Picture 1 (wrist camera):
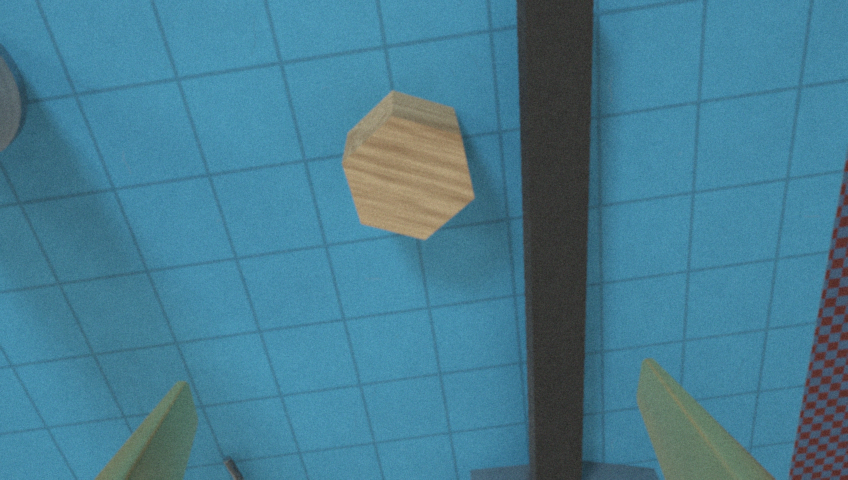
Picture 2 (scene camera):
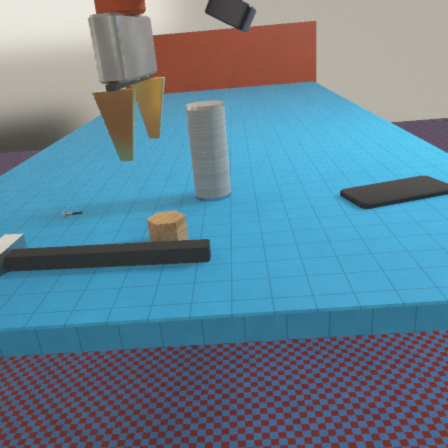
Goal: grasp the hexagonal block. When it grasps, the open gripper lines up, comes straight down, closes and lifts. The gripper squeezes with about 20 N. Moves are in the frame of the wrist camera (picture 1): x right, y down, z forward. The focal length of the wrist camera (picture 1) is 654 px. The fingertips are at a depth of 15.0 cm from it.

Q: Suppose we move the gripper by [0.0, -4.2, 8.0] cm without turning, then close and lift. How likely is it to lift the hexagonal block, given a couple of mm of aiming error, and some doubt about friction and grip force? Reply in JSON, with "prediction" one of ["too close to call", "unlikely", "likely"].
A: {"prediction": "too close to call"}

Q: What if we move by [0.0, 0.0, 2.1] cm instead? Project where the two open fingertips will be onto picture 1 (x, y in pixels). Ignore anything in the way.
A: [222, 380] and [612, 361]

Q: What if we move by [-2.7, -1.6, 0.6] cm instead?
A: [87, 324] and [516, 304]
